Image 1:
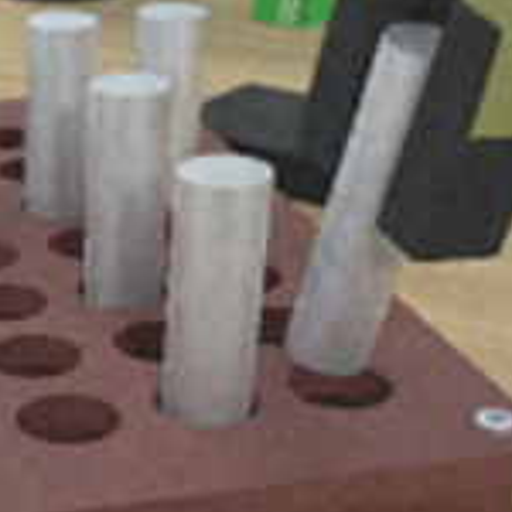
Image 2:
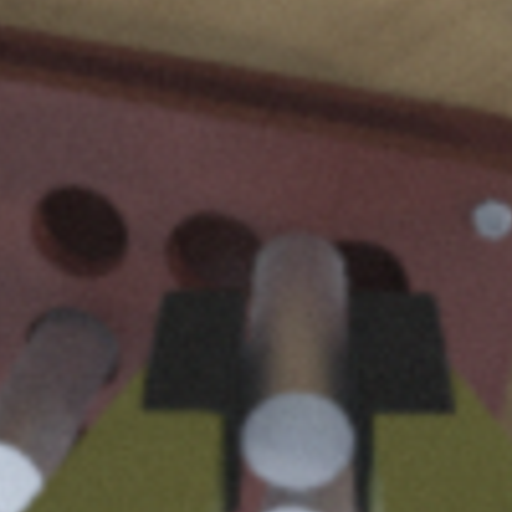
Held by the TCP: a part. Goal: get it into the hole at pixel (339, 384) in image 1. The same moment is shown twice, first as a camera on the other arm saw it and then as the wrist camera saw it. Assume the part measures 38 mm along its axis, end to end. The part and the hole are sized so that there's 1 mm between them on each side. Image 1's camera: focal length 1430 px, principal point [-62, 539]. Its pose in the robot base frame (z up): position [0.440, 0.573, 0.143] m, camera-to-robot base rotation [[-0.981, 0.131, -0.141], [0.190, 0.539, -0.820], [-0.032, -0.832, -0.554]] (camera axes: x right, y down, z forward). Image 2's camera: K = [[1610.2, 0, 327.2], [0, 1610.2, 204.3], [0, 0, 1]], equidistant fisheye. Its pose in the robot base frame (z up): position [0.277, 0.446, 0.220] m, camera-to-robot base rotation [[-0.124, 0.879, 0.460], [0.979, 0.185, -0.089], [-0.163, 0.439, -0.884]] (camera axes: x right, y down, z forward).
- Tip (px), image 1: [325, 350]
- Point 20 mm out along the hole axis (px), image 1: [362, 221]
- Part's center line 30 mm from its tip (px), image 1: [406, 117]
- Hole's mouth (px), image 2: [357, 287]
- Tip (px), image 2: [299, 273]
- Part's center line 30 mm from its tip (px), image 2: [298, 399]
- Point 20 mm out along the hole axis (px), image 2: [328, 381]
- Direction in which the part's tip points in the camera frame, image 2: [-0.01, -0.36, 0.93]
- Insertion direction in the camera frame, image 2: [0.16, -0.44, 0.88]
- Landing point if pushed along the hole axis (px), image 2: [301, 268]
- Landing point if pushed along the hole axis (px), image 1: [324, 359]
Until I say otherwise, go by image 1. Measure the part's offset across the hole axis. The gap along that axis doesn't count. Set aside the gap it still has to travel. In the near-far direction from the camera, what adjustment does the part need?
Move it nearer the camera.
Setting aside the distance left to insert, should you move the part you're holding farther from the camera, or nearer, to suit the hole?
Nearer
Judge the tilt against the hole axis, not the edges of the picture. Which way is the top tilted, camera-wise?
Toward the camera.
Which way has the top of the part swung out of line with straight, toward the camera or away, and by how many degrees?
Toward the camera, 5°
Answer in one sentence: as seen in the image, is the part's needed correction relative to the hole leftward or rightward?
Its needed correction is rightward.
